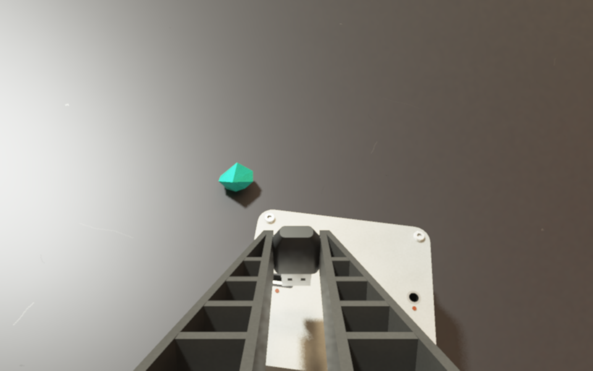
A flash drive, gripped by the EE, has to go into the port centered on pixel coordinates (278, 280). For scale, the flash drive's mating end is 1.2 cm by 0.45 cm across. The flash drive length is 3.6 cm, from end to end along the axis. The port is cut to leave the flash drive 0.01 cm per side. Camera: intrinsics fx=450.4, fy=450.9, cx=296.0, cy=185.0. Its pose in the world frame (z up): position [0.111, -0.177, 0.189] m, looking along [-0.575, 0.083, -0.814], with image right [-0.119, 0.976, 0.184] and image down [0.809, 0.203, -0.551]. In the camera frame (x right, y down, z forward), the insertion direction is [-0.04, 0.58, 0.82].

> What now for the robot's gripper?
Swing the flash drive's back end 2° to the right and 5° nearer to the camera, pivoting on its tip. Turn it 7° clockwise, as seen from its back end. Shift the flash drive 7.8 mm to the left and 8.6 mm further from the camera. Then push it straight in.

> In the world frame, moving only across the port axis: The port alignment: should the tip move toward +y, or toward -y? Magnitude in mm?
8.4 mm -y

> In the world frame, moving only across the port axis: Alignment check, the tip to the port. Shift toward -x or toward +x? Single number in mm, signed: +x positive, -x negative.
-7.9

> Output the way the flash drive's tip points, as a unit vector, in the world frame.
[0.09, 0.20, -0.98]

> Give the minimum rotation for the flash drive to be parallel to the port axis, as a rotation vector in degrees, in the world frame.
[-3, 5, 1]

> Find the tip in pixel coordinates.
(296, 281)

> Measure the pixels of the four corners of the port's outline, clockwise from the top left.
(266, 273), (292, 277), (291, 286), (264, 283)

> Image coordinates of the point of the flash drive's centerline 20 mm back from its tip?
(296, 255)

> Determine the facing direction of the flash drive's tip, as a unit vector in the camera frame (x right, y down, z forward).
[0.00, 0.65, 0.76]

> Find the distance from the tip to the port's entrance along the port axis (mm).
19.7

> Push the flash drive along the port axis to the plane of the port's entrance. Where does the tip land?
(294, 298)

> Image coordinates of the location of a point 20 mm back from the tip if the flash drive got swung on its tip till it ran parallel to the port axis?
(298, 260)
